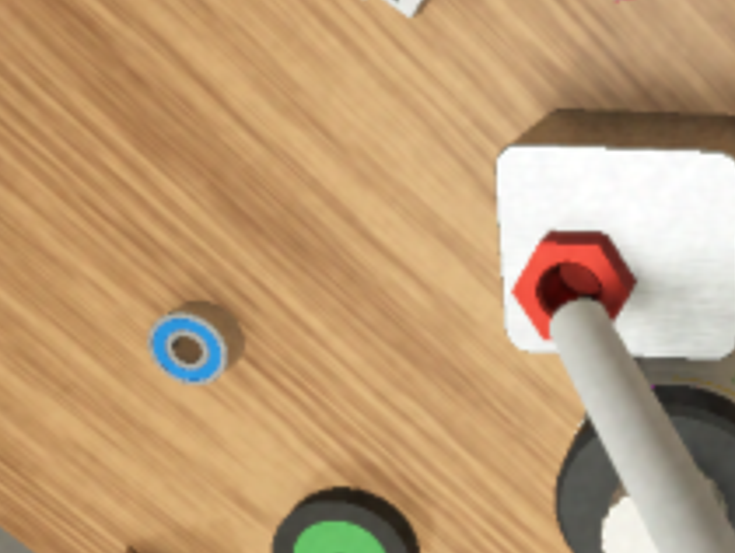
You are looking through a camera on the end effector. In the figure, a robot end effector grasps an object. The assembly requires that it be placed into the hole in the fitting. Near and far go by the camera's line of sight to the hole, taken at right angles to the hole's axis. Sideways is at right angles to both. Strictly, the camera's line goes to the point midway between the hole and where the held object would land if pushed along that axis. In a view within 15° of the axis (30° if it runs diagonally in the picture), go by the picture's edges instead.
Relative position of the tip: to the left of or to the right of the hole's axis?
right

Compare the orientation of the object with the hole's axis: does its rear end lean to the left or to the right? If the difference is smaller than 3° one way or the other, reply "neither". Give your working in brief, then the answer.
Tip at (578, 324)
50 mm back along its center line: (655, 467)
If it were straight, that would be at (520, 427)
The difference has a component of 139.8 px to the right
At about 5.21 px/mm, that's 139.8 / 5.21 = 26.8 mm
Its rear end leans asin(26.8 / 50) = 32° that way, so its tip points to the left
So: right
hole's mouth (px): (569, 294)
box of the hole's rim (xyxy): [540, 266, 599, 321]
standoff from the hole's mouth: 8.7 mm
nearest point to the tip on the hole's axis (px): (561, 307)
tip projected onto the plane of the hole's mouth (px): (586, 310)
